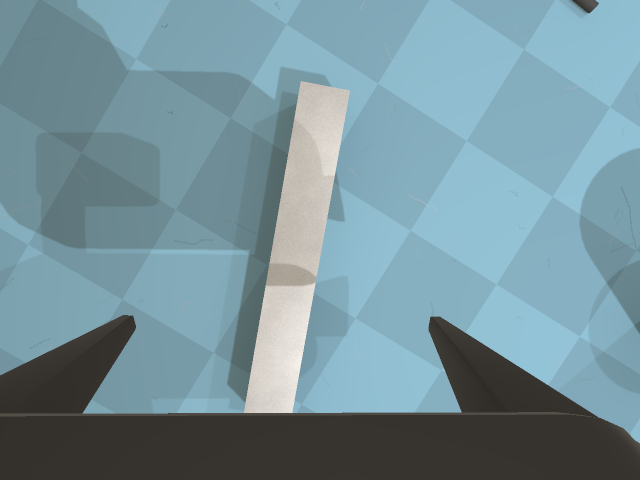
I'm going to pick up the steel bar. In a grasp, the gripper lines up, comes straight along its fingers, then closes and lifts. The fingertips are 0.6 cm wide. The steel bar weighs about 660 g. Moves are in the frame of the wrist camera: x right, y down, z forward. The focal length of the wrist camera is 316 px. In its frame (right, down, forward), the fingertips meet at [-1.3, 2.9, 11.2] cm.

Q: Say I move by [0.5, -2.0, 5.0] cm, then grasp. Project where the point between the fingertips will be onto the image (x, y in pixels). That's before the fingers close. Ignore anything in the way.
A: [304, 258]

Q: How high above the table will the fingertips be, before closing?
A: 0.8 cm

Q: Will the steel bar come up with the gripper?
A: Yes
